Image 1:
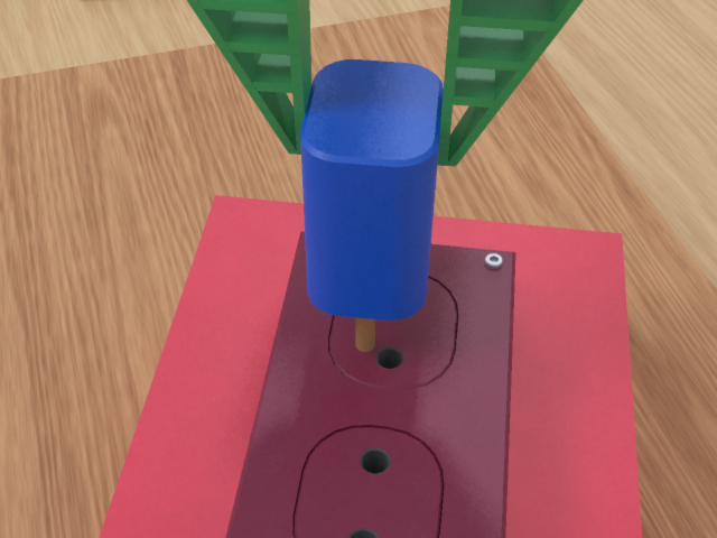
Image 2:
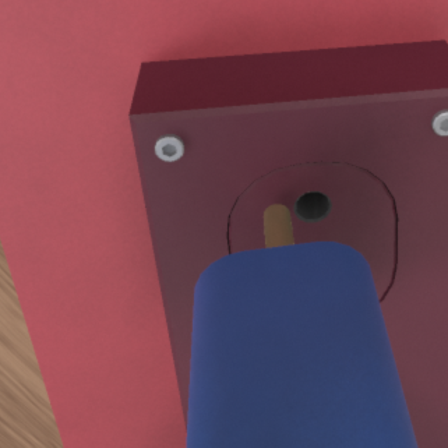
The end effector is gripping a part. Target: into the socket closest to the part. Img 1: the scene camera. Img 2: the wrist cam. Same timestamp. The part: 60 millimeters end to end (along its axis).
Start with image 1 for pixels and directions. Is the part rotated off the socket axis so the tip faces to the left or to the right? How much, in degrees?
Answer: 0.0 degrees
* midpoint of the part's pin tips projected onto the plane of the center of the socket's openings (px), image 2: (280, 250)
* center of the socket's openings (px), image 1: (394, 326)
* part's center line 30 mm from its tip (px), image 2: (296, 400)
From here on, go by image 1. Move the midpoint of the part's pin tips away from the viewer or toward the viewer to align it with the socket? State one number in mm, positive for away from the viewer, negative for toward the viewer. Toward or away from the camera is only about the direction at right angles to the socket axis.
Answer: -1.5
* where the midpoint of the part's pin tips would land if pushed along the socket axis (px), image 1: (369, 320)
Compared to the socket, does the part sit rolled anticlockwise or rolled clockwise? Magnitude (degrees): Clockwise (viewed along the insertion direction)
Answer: anticlockwise, 1.2 degrees
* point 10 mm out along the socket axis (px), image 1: (395, 297)
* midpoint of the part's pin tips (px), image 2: (281, 258)
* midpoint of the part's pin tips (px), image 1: (369, 314)
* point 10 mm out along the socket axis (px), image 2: (321, 290)
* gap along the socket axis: 2.1 mm
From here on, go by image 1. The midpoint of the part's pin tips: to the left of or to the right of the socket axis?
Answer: left
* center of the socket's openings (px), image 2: (315, 251)
